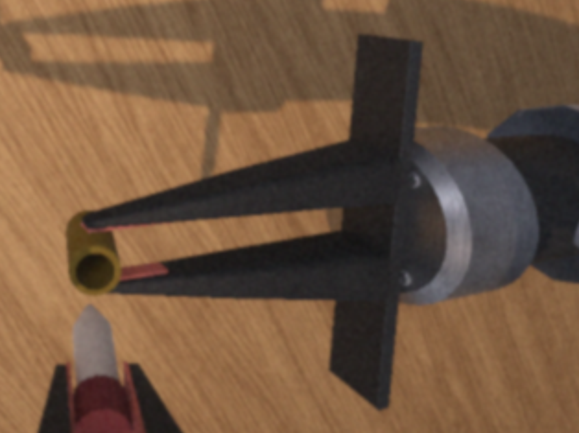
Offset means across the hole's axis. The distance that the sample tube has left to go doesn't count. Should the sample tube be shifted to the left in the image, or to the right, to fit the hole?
It should be shifted to the right.
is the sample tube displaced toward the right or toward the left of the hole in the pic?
toward the left
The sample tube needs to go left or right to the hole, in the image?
Right
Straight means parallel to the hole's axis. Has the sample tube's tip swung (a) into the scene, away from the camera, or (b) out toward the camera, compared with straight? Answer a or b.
b
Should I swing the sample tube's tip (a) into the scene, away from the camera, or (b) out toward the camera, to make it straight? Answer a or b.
a
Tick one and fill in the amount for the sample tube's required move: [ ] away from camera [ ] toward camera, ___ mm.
Toward camera, 4.8 mm
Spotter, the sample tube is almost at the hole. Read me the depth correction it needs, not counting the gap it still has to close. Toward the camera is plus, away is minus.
+4.8 mm
